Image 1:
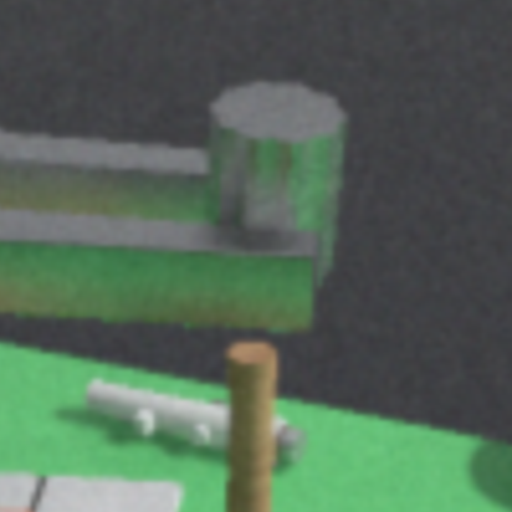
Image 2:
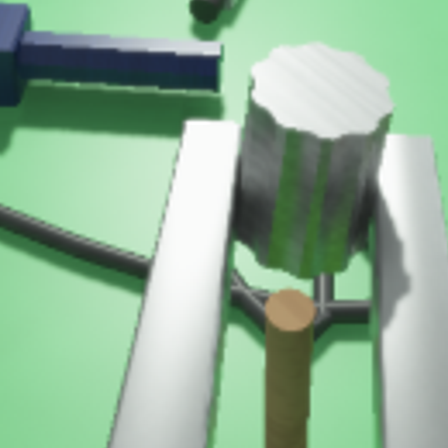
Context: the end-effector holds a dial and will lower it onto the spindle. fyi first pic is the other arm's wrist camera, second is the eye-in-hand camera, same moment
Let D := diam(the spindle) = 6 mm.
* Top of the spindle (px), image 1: (252, 352)
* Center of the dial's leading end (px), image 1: (266, 263)
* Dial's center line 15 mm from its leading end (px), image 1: (275, 154)
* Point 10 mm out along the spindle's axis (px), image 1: (253, 281)
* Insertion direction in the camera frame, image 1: [-0.02, 0.87, 0.49]
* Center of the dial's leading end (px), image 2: (298, 225)
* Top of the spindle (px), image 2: (290, 309)
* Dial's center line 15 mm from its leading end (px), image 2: (315, 127)
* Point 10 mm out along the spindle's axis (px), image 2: (292, 252)
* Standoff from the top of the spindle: 12.8 mm
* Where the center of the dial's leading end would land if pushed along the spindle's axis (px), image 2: (295, 298)
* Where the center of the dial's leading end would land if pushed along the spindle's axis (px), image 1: (264, 356)
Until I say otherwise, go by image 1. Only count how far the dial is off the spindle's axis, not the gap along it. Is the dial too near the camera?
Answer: Yes
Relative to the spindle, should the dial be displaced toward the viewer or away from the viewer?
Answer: Away from the viewer
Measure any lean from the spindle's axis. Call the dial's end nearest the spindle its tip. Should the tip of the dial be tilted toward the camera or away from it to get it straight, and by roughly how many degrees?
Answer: Toward the camera, 5.7°
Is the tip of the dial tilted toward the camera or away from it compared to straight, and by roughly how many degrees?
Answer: Away from the camera, 5.7°
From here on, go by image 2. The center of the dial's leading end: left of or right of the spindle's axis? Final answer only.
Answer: Right
